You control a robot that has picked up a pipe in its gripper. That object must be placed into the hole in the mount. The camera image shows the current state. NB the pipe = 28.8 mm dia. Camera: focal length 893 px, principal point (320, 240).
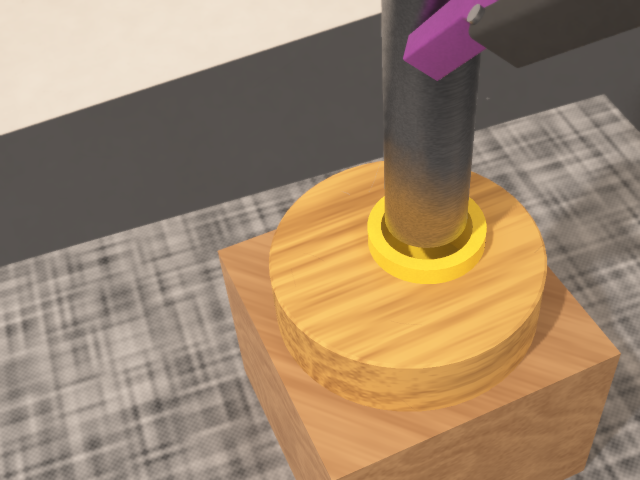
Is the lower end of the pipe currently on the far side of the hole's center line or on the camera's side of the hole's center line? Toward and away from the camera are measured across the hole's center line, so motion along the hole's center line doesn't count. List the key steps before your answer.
Lower end at (425, 217), hole at (426, 225)
Gap along the axis ≈ 6.1 mm
Pushed straight in, it lands at (425, 228)
Its miss has a component of 3.9 px towards the camera
Scale that way ≈ 2.05 px/mm
Offset = 3.9 / 2.05 = 1.9 mm
Answer: camera's side
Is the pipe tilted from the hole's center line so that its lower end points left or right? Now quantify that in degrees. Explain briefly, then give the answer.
Lower end at (425, 217)
50 mm back along its center line: (429, 106)
If it were straight, that would be at (429, 105)
The difference has a component of 0.2 px right
At about 3.25 px/mm, that's 0.2 / 3.25 = 0.1 mm
Its back end leans asin(0.1 / 50) = 0° that way
Answer: 0 degrees
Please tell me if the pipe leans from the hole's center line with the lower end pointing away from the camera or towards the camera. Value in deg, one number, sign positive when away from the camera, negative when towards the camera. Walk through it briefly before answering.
Lower end at (425, 217)
50 mm back along its center line: (429, 106)
If it were straight, that would be at (429, 105)
The difference has a component of 0.5 px towards the camera
At about 2.08 px/mm, that's 0.5 / 2.08 = 0.2 mm
Its back end leans asin(0.2 / 50) = 0° that way
Answer: 0
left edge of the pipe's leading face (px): (384, 215)
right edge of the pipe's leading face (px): (467, 218)
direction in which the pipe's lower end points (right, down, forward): [0.07, 0.67, 0.74]
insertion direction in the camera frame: [0.07, 0.67, 0.74]
